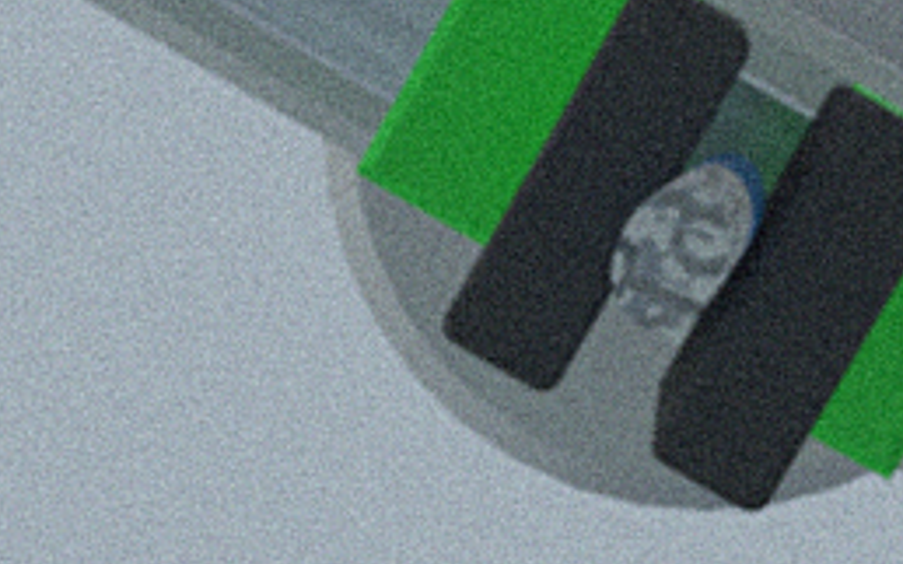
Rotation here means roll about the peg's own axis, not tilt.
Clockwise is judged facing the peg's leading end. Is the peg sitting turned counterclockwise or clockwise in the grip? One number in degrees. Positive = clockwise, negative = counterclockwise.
-7

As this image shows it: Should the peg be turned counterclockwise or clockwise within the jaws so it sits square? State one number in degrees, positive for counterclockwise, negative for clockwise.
-7

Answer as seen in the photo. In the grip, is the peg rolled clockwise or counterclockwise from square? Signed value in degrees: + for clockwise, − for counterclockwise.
-7

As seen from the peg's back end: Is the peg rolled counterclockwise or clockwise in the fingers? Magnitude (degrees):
7° clockwise
